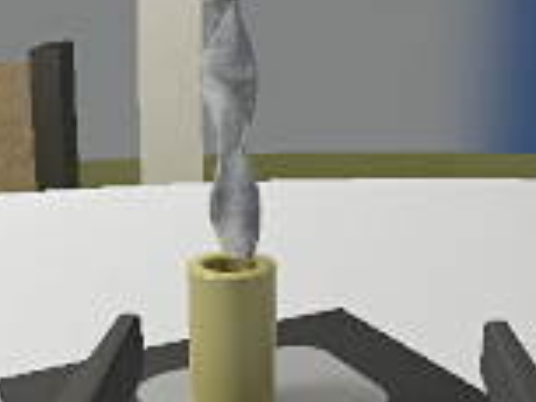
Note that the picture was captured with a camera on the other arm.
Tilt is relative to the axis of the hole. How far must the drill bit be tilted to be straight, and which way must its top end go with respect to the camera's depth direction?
8 degrees, top end away from the camera
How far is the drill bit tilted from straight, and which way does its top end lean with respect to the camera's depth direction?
8 degrees, top end toward the camera
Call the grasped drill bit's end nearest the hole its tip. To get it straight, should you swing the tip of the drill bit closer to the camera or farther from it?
closer
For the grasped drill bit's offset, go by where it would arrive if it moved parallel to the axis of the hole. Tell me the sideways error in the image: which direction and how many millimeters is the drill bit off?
Right, 1.5 mm
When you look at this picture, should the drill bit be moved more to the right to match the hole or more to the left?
left
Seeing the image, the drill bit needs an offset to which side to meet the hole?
The left
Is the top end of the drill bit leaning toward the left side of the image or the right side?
Left side
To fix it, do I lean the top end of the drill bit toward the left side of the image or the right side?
Right side
